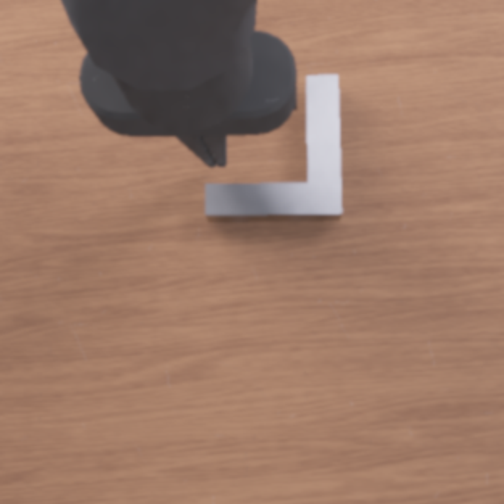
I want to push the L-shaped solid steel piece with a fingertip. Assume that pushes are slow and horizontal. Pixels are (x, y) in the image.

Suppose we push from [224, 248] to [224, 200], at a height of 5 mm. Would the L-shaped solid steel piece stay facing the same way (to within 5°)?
No
